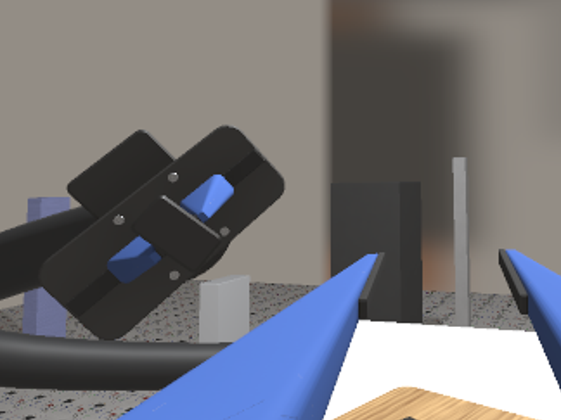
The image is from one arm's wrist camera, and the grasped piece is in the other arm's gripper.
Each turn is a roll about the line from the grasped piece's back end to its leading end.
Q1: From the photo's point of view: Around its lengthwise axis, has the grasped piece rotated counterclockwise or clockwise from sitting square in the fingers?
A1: counterclockwise
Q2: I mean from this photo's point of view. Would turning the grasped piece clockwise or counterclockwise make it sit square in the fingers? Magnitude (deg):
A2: clockwise, 9 degrees
